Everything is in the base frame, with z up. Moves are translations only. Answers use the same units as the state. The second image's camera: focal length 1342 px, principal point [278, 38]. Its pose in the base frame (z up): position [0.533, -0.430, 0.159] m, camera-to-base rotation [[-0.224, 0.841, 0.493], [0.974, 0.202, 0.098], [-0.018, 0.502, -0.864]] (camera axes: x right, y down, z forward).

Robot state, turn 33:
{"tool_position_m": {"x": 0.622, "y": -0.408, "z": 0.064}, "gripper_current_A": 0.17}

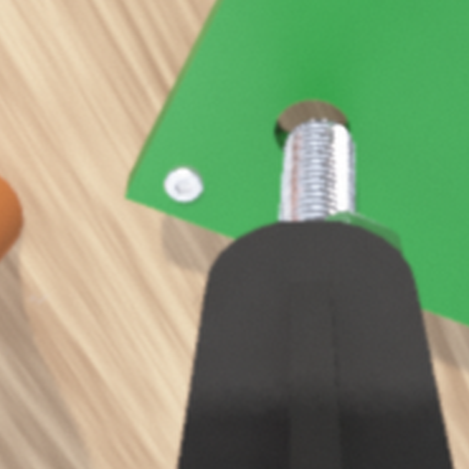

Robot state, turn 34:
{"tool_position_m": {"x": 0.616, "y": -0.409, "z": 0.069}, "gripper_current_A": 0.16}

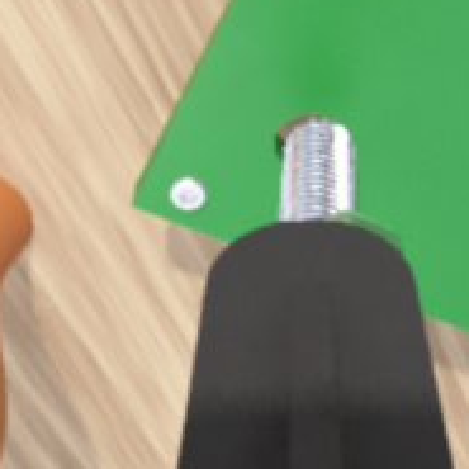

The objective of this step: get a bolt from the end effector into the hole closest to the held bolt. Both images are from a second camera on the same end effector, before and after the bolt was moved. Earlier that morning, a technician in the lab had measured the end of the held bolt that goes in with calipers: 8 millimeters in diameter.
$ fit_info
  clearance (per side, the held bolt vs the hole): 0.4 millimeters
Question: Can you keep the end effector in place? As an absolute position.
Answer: {"x": 0.616, "y": -0.409, "z": 0.069}
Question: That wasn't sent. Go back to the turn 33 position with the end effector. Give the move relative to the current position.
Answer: {"x": 0.006, "y": 0.001, "z": -0.005}
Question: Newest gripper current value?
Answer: 0.16 A
